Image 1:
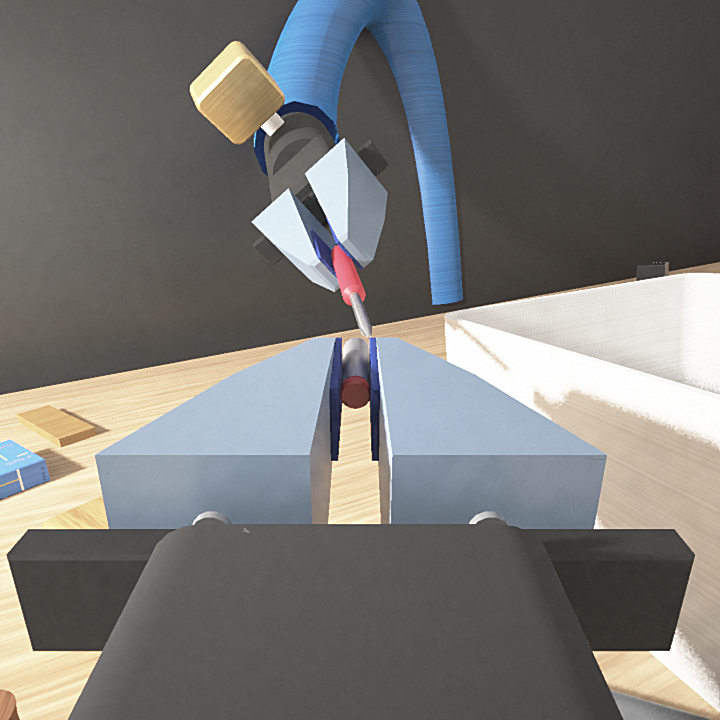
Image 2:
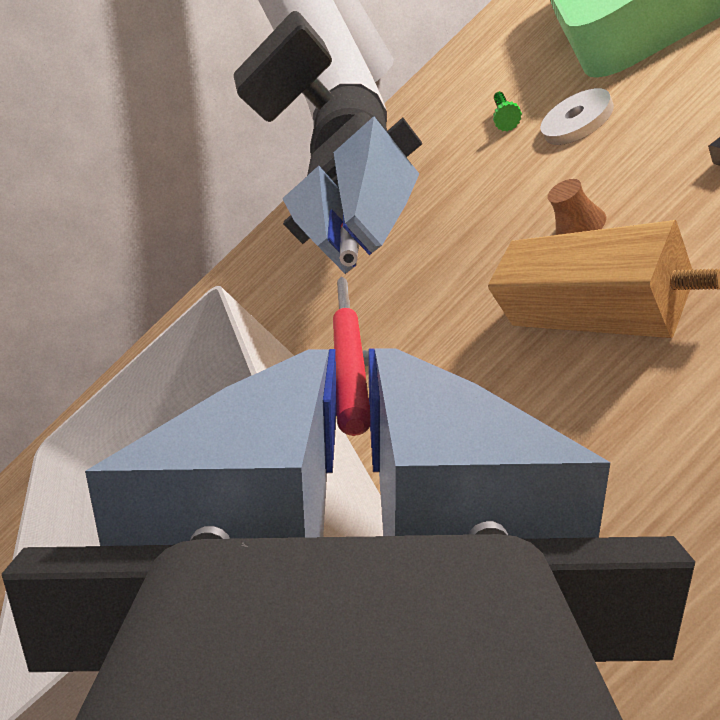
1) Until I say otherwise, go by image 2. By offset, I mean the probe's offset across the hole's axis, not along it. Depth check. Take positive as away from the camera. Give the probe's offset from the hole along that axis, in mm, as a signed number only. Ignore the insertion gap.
+3
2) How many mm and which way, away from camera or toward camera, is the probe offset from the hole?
3 mm away from the camera.
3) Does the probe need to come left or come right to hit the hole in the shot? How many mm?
Right, 3 mm
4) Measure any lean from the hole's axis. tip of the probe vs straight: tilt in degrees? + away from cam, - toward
+8°
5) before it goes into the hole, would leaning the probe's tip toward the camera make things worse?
no
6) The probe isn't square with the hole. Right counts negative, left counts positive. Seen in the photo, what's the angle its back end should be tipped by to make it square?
2°
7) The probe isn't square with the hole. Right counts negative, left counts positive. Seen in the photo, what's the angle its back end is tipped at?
-2°
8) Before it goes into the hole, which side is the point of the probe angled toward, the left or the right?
It's angled toward the left.
